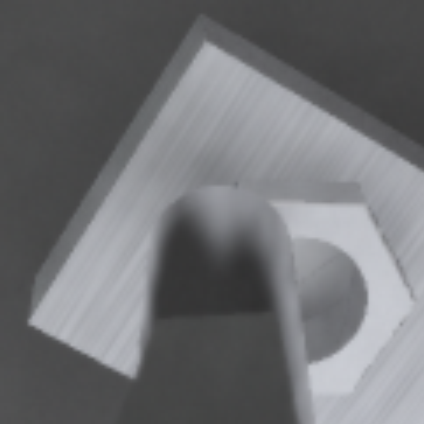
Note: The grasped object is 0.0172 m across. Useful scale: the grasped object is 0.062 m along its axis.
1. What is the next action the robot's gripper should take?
Tilt the grasped object's rear end 3° right, pivoting on its tip. Shift the grasped object 8.1 mm right and 11.0 mm farther from the camera. Then guide it straight in.
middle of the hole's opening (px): (297, 302)
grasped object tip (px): (220, 253)
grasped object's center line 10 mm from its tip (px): (220, 288)
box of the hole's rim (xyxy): [227, 237, 367, 365]
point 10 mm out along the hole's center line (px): (306, 338)
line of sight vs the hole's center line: 26°
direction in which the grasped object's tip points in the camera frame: [0.04, -0.40, 0.91]
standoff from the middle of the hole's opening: 5.5 mm
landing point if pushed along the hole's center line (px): (217, 235)
